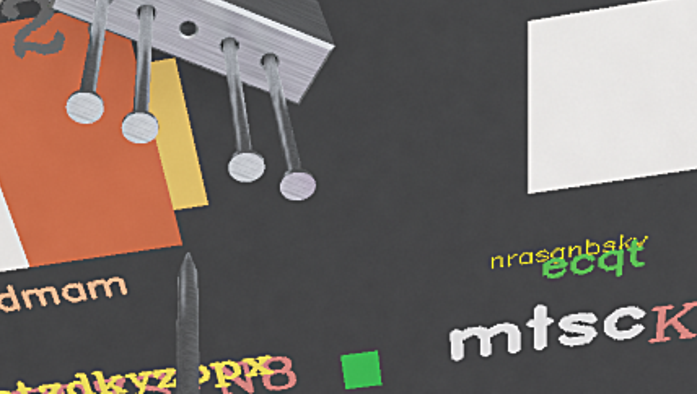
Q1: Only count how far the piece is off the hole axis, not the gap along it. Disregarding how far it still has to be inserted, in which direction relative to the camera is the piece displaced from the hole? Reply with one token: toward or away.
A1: away
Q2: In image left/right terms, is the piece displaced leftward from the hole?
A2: Yes
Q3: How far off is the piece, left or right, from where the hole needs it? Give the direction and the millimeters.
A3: 1.6 mm left
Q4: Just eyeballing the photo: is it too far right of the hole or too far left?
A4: It's too far left.
